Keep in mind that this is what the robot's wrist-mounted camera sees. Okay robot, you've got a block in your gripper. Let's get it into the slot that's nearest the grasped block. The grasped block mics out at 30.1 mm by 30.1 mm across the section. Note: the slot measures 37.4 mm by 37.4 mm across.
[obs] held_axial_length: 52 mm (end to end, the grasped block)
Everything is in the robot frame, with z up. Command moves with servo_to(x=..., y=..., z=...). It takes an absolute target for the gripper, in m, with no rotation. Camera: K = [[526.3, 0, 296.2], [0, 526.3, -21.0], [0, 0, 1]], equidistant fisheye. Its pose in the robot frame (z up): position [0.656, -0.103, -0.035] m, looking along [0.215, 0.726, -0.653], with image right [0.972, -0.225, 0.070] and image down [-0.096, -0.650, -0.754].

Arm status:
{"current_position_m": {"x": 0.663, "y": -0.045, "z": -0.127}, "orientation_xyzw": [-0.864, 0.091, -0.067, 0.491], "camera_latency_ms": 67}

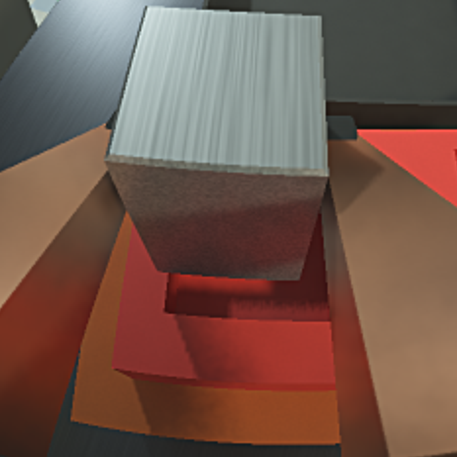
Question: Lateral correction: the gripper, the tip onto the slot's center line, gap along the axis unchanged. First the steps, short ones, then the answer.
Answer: Now at {"x": 0.663, "y": -0.045, "z": -0.127}
Move by {"x": 0.004, "y": -0.006, "z": 0.000}
x: 0.663 + 0.004 = 0.667
y: -0.045 - 0.006 = -0.051
z: -0.127 + 0.000 = -0.127
So: servo_to(x=0.667, y=-0.051, z=-0.127)
